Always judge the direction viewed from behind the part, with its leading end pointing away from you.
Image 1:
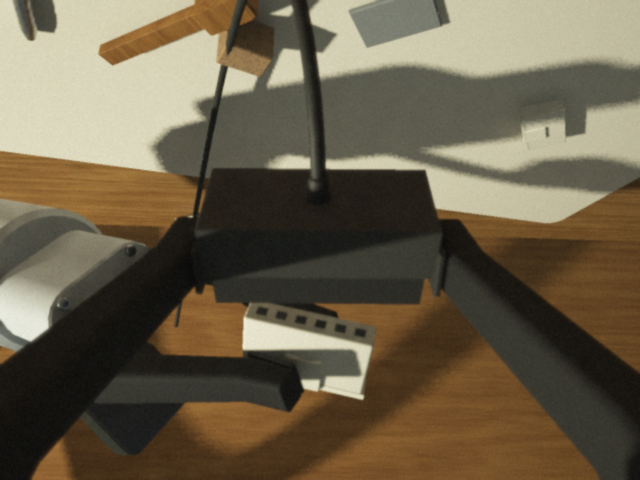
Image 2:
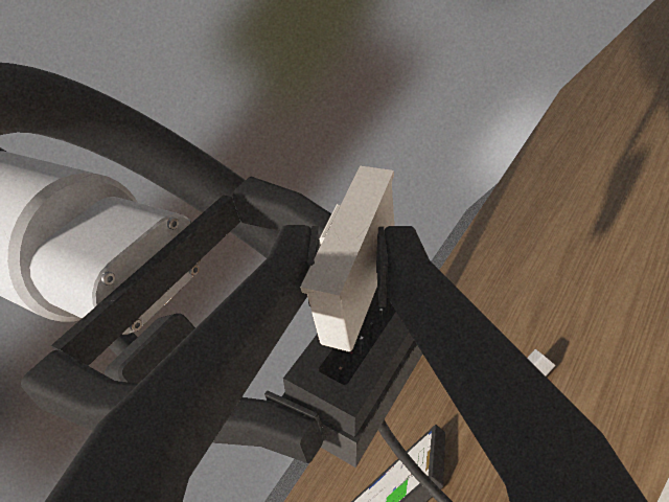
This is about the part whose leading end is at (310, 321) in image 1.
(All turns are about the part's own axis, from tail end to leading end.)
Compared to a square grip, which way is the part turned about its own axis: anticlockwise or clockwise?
clockwise
